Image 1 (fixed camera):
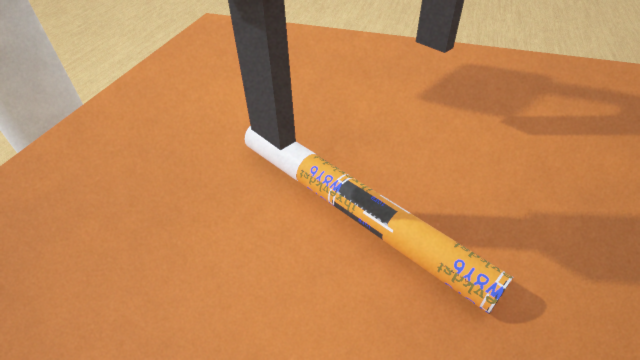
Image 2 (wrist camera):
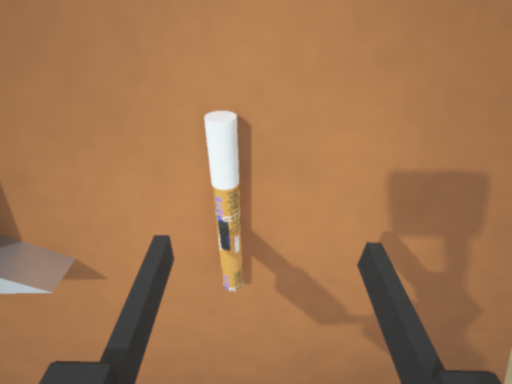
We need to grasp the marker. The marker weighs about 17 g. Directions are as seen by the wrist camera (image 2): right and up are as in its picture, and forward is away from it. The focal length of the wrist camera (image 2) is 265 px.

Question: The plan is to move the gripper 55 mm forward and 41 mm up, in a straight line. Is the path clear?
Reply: No.
